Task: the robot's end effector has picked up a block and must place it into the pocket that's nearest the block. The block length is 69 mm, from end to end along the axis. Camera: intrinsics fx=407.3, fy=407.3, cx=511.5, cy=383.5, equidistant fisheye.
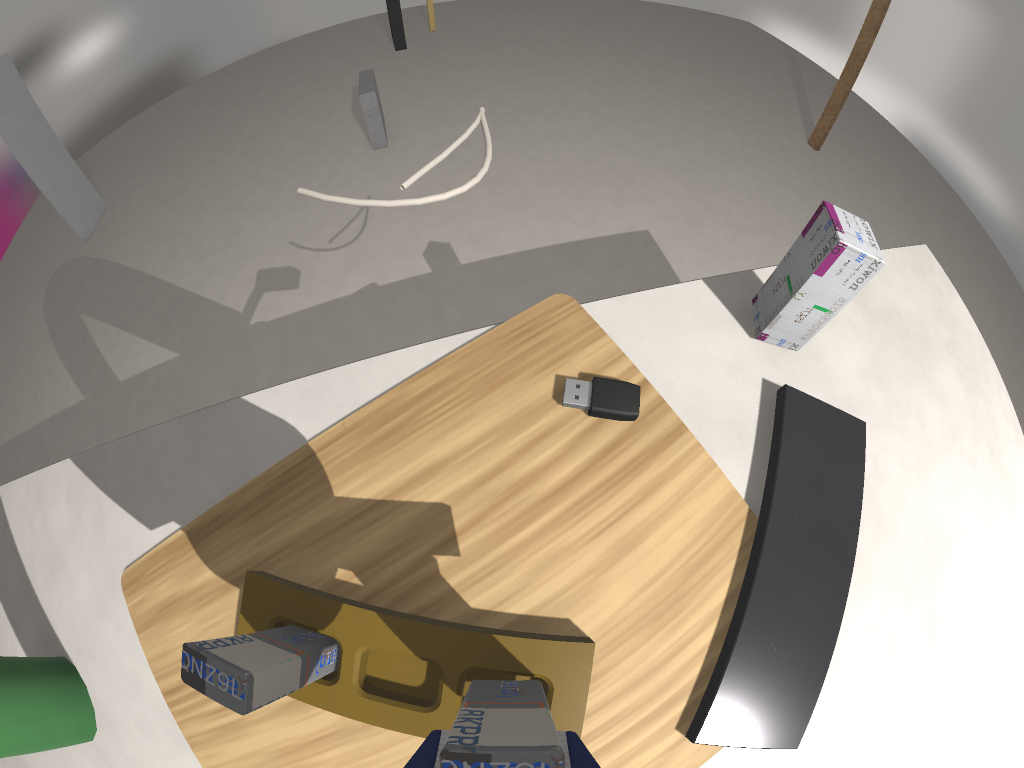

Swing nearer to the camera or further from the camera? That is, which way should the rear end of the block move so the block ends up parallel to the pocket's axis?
further

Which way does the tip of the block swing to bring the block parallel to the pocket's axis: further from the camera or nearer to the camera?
nearer

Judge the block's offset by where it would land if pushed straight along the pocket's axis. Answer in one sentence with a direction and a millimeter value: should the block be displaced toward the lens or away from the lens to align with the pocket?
It should be displaced 2 mm away from the lens.

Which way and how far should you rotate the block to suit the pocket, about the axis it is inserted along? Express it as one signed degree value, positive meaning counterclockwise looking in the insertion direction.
-7°

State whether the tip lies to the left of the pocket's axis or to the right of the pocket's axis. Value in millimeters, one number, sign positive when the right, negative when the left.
1

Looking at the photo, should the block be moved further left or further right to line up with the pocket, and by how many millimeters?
Further left, 1 mm
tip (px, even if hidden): [506, 696]
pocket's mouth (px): [504, 699]
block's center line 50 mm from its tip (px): [503, 746]
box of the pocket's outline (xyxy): [458, 669, 550, 725]
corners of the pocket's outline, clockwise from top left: [464, 669], [550, 679], [543, 725], [458, 715]
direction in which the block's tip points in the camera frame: [0.00, 0.47, 0.88]
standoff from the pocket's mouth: 2 mm
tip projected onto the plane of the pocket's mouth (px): [506, 695]
